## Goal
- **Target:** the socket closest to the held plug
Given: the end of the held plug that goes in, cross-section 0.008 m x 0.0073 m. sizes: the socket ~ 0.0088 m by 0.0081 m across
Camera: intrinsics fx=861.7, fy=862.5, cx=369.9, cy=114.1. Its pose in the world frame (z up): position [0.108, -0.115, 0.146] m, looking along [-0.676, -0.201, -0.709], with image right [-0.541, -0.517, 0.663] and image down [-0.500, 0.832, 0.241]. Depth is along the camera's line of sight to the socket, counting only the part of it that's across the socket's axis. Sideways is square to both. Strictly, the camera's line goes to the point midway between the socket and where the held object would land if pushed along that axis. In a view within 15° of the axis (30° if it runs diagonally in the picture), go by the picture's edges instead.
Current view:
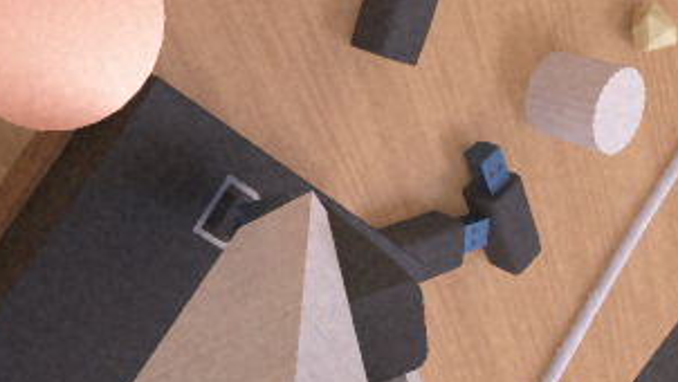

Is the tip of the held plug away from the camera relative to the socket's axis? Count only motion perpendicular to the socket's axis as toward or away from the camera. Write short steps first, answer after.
Tip at x=263, y=219, socket at x=234, y=217
Gap along the axis ≈ 7.9 mm
Pushed straight in, it lands at x=243, y=208
Its miss has a component of 4.4 px away from the camera
Scale that way ≈ 5.43 px/mm
Offset = 4.4 / 5.43 = 0.8 mm
=> Yes
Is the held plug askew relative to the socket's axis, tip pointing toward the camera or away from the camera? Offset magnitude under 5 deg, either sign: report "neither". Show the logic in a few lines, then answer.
If it were straight, the held plug would be seen about 28° from end-on
It's seen about 28° from end-on
Its rear end leans 28 - 28 = 0°
=> neither
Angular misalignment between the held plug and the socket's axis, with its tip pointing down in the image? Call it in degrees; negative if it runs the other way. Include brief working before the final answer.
Tip at x=263, y=219
30 mm back along its center line: x=340, y=299
If it were straight, that would be at x=360, y=270
The difference has a component of 34.3 px down in the image
At about 7.93 px/mm, that's 34.3 / 7.93 = 4.3 mm
Its rear end leans asin(4.3 / 30) = 8° that way, so its tip points up in the image
=> -8
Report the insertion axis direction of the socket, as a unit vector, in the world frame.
[-0.23, 0.00, -0.97]
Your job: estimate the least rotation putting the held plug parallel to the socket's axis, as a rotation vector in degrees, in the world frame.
[8, 0, -2]
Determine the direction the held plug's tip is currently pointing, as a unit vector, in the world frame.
[-0.23, -0.14, -0.96]
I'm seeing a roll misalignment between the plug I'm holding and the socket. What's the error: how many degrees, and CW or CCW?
42° CW
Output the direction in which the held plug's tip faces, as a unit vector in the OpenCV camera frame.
[-0.44, -0.24, 0.87]
